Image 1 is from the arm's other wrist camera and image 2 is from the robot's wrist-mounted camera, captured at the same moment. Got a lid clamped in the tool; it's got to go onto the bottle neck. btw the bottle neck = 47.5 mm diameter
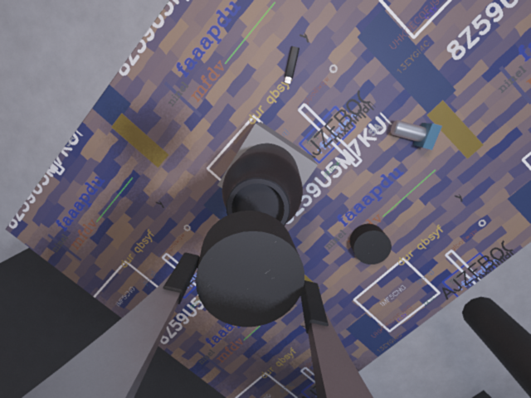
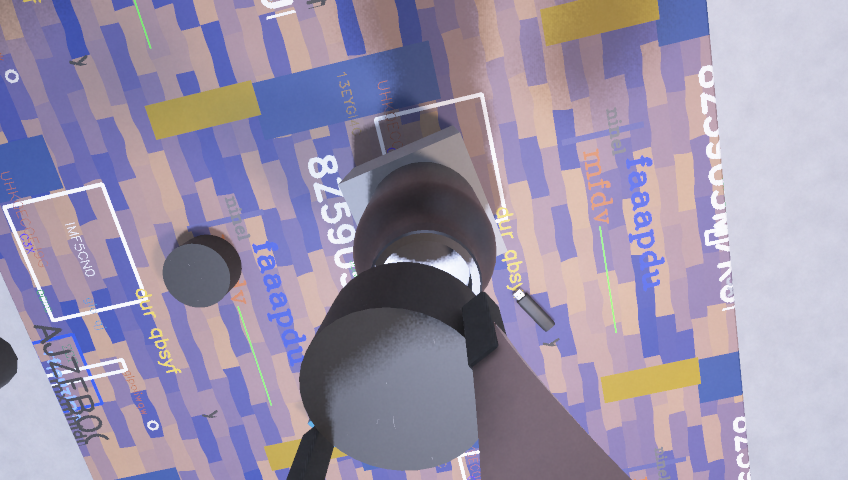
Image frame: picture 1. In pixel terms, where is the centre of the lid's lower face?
(248, 253)

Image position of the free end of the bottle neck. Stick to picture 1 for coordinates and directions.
(257, 209)

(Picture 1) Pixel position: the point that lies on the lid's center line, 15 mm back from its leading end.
(249, 267)

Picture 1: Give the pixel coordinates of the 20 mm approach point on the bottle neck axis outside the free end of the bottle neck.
(255, 218)

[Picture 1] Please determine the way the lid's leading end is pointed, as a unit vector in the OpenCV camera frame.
[-0.11, -0.29, 0.95]

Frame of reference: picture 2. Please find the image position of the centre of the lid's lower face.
(409, 337)

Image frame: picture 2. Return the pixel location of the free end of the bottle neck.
(425, 286)

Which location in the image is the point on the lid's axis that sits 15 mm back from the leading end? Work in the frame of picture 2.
(401, 365)

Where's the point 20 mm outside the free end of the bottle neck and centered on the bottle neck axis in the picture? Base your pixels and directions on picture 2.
(425, 303)

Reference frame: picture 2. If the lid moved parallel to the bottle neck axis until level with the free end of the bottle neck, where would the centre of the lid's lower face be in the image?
(412, 275)

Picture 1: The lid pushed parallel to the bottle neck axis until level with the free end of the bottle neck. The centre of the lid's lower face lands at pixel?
(256, 218)

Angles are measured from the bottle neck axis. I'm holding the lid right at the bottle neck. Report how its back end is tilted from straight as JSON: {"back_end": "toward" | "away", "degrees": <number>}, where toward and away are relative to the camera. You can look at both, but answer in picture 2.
{"back_end": "away", "degrees": 7}

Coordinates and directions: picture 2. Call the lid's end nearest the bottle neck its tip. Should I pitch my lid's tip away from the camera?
Yes.

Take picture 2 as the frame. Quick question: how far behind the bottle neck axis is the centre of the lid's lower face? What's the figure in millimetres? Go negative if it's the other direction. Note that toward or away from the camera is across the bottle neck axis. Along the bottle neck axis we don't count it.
-4.6

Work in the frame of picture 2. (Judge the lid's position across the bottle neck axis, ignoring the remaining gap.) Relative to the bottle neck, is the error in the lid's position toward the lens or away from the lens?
Toward the lens

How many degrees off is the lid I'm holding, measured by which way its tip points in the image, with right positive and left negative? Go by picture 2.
6°
